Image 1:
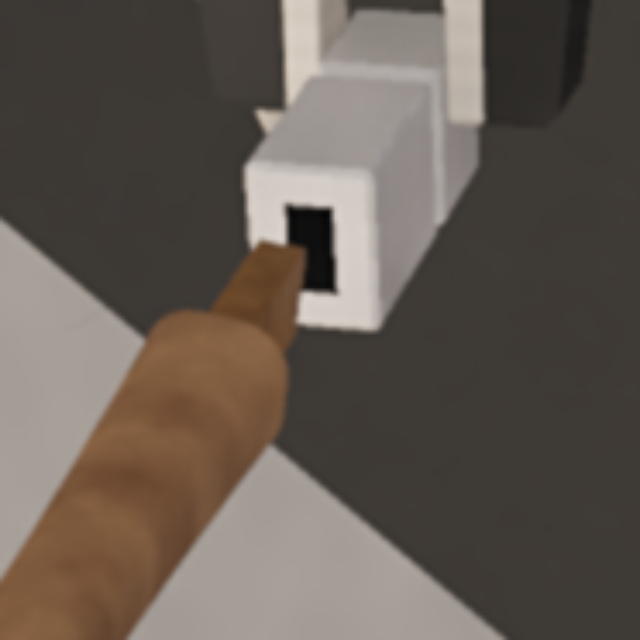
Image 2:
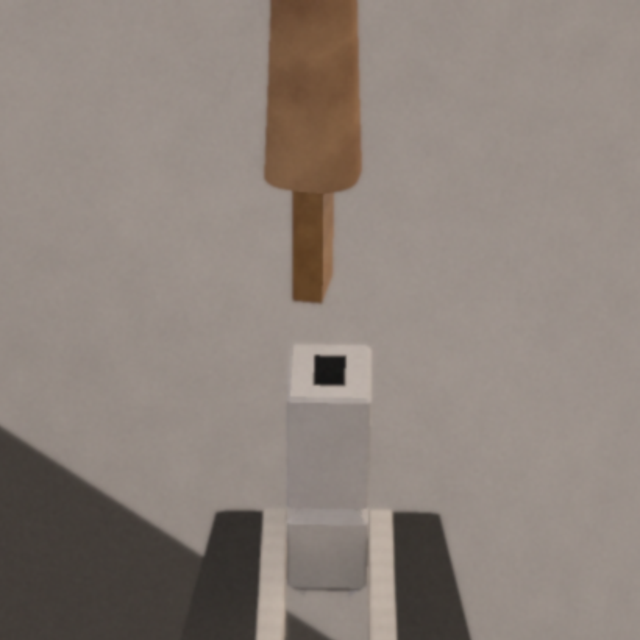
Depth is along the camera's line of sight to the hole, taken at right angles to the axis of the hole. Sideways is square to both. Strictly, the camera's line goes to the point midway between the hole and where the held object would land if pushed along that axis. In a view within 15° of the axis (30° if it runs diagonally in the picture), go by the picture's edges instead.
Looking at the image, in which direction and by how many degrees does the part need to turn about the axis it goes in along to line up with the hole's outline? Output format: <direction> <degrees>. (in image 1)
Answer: counterclockwise 9
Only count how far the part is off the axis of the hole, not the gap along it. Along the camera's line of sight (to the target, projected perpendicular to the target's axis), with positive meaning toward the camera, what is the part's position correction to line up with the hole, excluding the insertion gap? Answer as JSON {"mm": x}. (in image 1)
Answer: {"mm": -3.7}
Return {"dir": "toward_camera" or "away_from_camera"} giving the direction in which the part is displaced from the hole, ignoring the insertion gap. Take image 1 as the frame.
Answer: {"dir": "toward_camera"}
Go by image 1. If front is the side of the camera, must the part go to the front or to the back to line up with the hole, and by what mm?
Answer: To the back, 3.7 mm.
